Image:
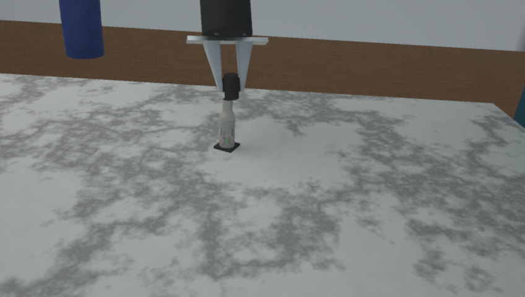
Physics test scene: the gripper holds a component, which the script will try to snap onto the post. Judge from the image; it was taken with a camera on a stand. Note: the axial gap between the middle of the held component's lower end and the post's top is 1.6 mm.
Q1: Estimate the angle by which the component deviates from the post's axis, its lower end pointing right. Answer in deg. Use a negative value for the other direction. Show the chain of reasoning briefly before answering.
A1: Lower end at (231, 97)
20 mm back along its center line: (231, 82)
If it were straight, that would be at (232, 82)
The difference has a component of 1.1 px left
At about 0.82 px/mm, that's 1.1 / 0.82 = 1.3 mm
Its upper end leans asin(1.3 / 20) = 4° that way, so its lower end points right
So: 4
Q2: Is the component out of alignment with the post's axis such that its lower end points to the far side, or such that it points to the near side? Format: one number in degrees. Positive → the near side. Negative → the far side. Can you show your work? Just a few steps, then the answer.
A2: If it were straight, the component would be seen about 70° from end-on
It's seen about 69° from end-on
Its upper end leans 70 - 69 = 1° to the near side, so its lower end points to the far side
So: -1
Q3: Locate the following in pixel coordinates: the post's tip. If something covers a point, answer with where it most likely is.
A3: (227, 99)
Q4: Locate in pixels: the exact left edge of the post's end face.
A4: (222, 99)
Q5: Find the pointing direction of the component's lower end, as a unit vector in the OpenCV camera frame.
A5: [0.01, 0.89, 0.46]
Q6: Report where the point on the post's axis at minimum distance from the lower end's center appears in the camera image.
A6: (227, 97)
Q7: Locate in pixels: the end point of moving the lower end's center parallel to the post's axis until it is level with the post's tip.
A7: (231, 99)
